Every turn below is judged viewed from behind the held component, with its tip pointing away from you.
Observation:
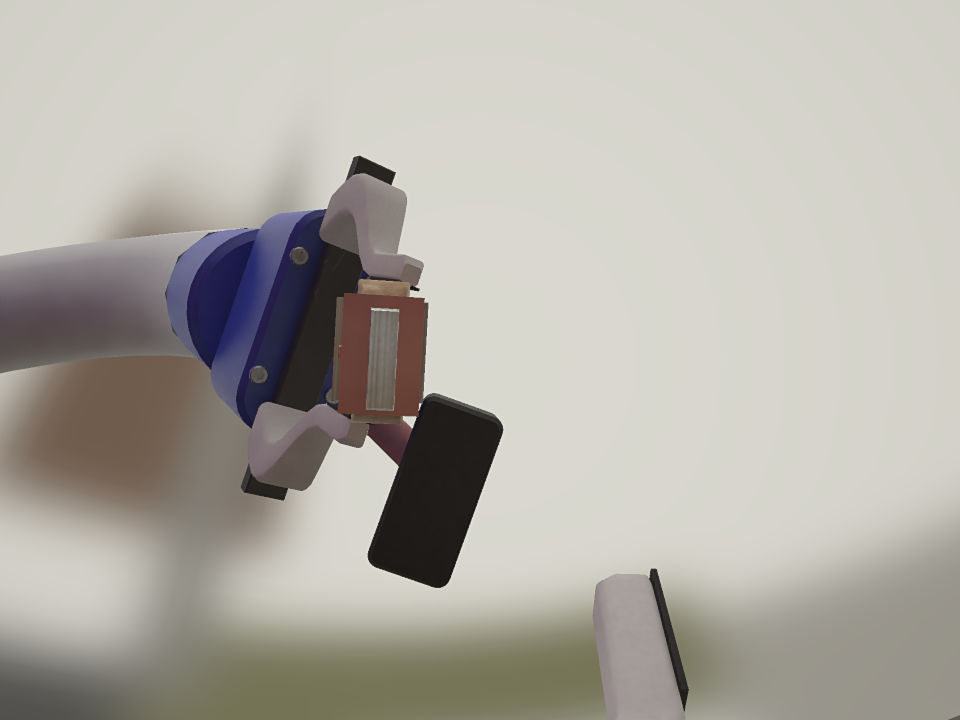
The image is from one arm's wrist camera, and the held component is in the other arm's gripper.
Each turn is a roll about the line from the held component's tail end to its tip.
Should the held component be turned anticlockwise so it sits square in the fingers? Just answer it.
yes
